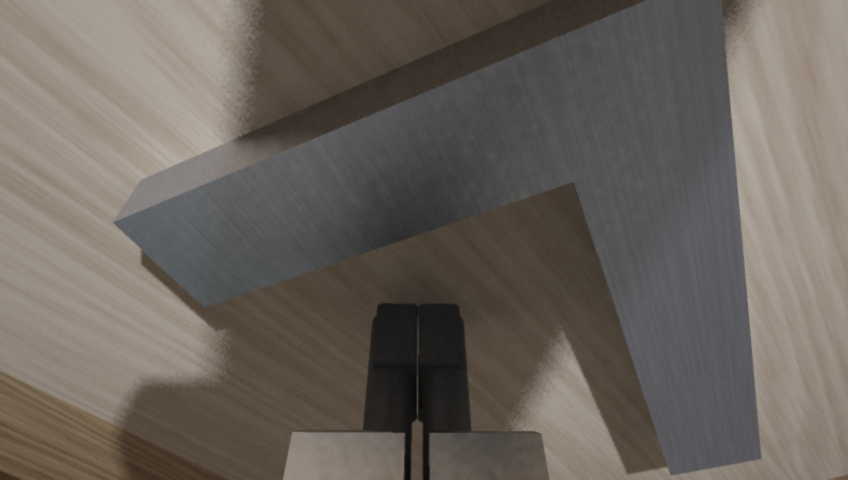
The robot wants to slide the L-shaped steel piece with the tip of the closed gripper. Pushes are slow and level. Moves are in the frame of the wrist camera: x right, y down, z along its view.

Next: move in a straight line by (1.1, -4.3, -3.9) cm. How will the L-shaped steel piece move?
It slides, and turns clockwise by about 20° (seen from above).
